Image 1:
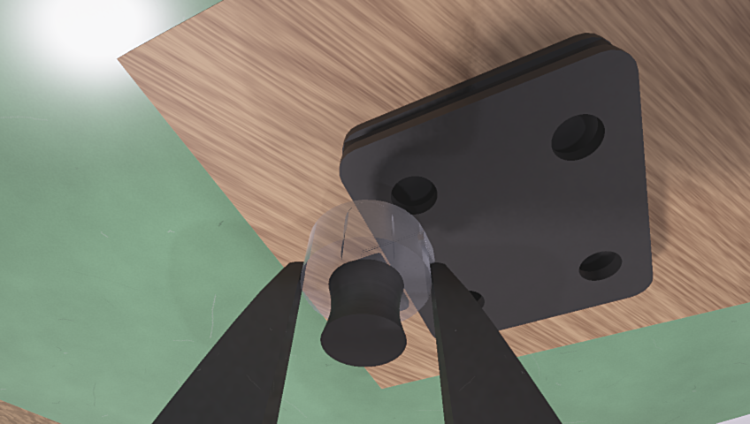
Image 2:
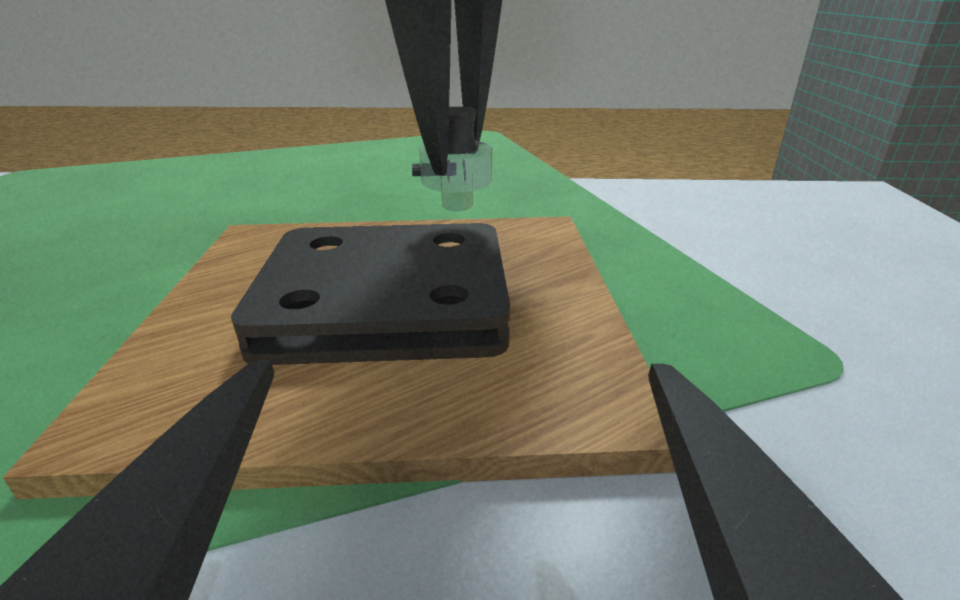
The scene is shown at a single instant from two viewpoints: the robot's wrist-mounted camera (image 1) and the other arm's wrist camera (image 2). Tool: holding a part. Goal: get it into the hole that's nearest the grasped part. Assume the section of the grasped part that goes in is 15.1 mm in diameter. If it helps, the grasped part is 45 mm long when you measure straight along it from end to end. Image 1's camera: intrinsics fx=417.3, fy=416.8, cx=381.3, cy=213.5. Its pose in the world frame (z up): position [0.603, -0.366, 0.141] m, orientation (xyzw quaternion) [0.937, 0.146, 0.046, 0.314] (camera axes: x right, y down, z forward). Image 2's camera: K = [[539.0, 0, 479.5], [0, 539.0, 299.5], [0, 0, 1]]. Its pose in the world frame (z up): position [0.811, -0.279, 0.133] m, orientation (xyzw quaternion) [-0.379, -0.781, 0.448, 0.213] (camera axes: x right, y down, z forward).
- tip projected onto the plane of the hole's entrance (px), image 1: (370, 199)
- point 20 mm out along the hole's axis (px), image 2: (447, 199)
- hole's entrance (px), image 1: (414, 196)
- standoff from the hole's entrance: 12 mm
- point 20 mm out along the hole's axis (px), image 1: (417, 234)
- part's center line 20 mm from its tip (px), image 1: (367, 265)
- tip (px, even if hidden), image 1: (369, 220)
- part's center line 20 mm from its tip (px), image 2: (456, 165)
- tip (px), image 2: (457, 205)
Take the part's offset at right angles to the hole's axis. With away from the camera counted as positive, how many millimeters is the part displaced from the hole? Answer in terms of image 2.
14 mm
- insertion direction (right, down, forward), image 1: [0.01, -0.60, 0.80]
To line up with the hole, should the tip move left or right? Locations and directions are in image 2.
left
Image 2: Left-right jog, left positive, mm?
5 mm
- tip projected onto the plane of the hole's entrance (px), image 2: (458, 227)
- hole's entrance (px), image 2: (448, 239)
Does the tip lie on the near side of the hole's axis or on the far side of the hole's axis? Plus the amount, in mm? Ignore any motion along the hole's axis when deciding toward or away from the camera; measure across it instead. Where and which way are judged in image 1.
1 mm to the far side
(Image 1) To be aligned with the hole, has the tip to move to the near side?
yes
